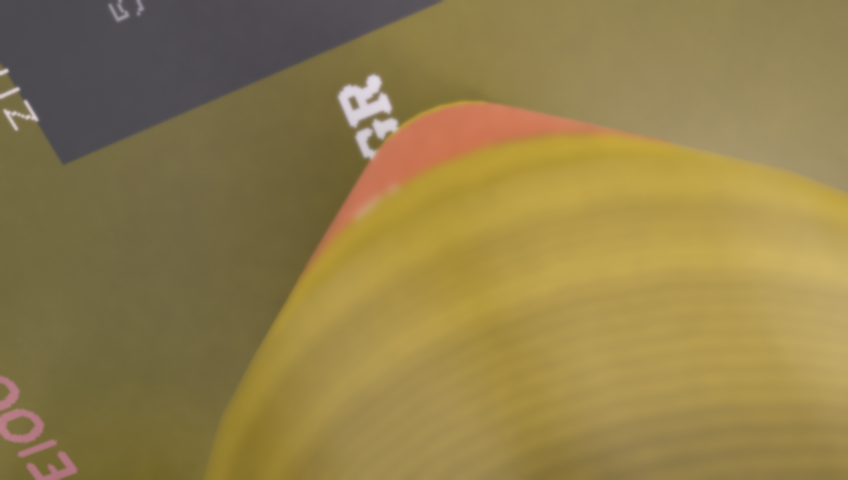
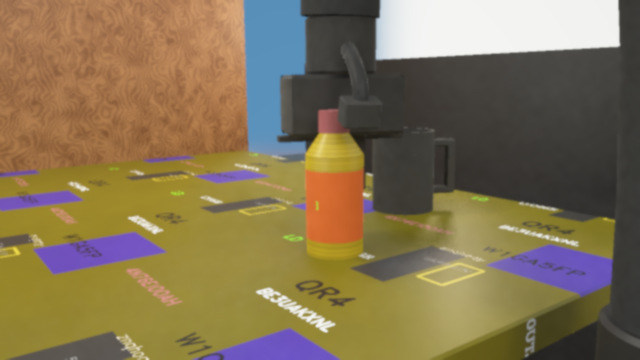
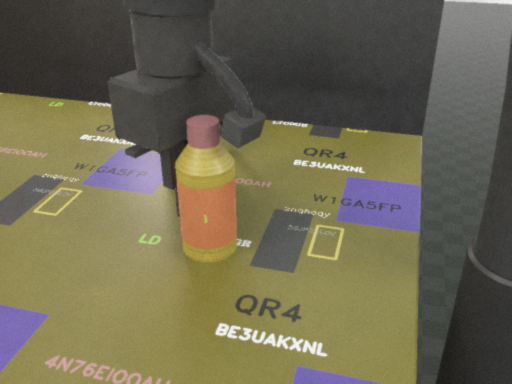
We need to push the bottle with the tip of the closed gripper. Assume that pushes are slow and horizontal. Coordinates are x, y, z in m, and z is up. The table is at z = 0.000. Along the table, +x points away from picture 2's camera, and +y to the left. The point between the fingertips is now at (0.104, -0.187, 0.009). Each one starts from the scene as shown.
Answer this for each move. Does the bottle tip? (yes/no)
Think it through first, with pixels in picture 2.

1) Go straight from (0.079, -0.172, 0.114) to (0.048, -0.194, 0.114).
Center of mass: (334, 193)
Path: (326, 127) to (351, 130)
The push is 0.114 m up, and the edge of the base is 0.026 m past the center of mass.
Tipping takes table friction over about 0.2, and most tables have more.
Answer: yes

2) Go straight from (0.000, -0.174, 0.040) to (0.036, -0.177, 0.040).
Center of mass: (334, 193)
Path: (330, 223) to (333, 213)
The push is 0.040 m up, and the edge of the base is 0.027 m past the center of mass.
Tipping takes table friction over about 0.7, and most tables have less.
Answer: no
